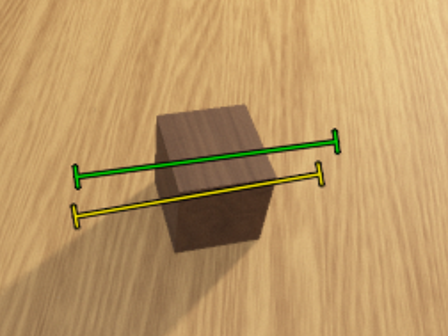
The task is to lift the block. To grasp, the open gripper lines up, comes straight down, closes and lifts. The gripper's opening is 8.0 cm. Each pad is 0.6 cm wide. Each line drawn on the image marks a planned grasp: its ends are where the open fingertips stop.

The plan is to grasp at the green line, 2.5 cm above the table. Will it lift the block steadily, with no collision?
Yes
